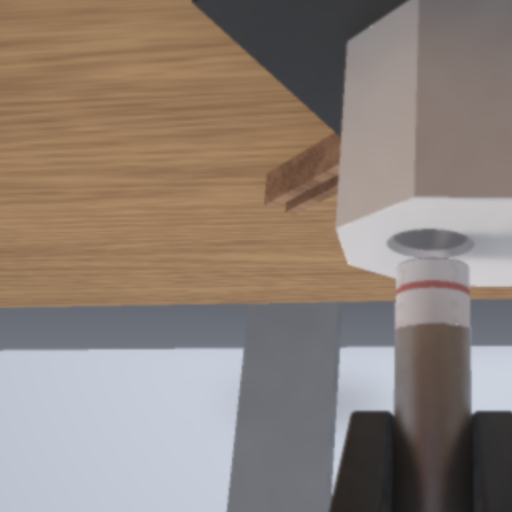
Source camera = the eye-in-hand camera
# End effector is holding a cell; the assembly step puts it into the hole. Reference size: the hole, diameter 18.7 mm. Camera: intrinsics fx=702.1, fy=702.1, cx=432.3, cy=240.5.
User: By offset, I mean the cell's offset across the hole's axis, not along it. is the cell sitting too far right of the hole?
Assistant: yes
